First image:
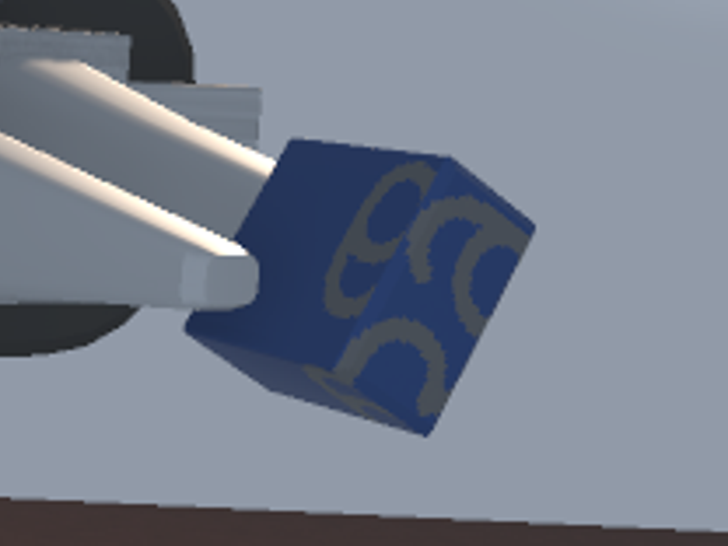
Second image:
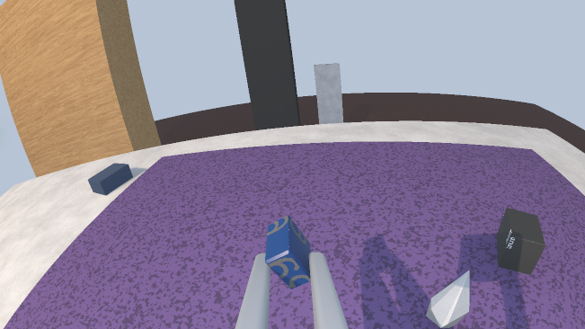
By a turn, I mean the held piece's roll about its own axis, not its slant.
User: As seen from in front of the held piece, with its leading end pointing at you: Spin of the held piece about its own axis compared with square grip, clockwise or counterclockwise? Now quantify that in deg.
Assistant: 30.9° clockwise
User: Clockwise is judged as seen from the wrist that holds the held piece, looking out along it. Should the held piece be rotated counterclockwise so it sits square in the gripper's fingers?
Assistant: No
